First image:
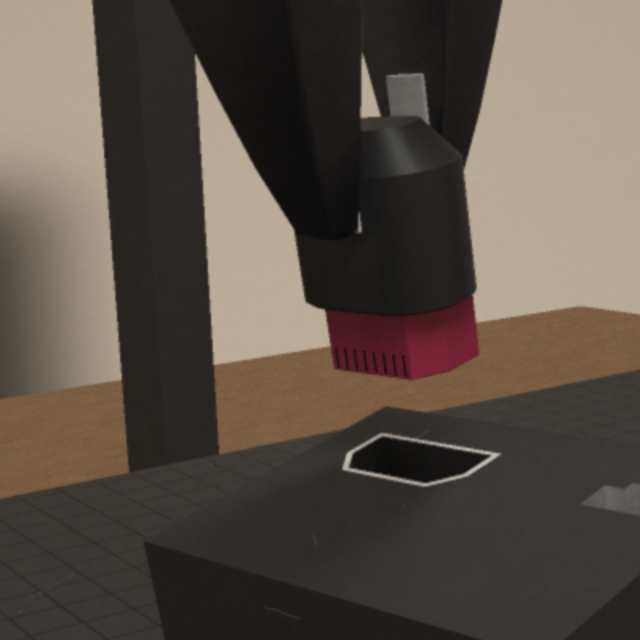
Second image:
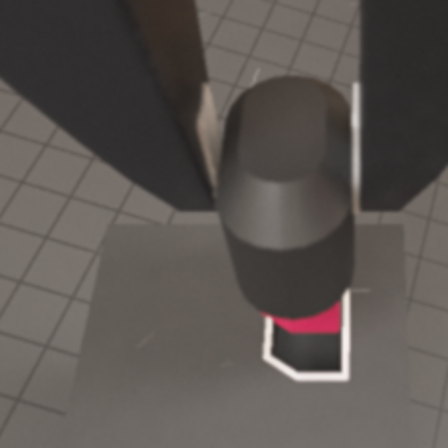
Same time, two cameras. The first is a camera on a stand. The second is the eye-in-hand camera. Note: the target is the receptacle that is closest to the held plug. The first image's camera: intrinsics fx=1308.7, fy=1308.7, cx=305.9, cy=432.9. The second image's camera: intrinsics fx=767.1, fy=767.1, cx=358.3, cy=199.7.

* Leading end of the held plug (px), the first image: (397, 361)
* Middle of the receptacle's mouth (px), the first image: (411, 460)
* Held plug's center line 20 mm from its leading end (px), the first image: (381, 239)
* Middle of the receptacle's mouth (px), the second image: (307, 315)
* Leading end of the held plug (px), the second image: (302, 270)
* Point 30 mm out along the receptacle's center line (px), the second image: (297, 230)
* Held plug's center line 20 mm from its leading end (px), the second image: (293, 203)
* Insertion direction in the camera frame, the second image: [0.00, 0.57, 0.82]
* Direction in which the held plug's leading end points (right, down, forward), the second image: [0.00, 0.57, 0.82]
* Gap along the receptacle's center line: 17 mm
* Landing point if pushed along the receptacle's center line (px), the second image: (307, 315)
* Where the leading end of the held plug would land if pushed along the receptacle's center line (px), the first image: (411, 460)
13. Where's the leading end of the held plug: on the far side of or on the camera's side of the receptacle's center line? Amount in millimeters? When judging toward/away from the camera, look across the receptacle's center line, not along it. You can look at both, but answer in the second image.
0 mm
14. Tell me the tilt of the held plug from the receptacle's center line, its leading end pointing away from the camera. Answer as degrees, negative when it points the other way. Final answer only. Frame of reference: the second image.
0
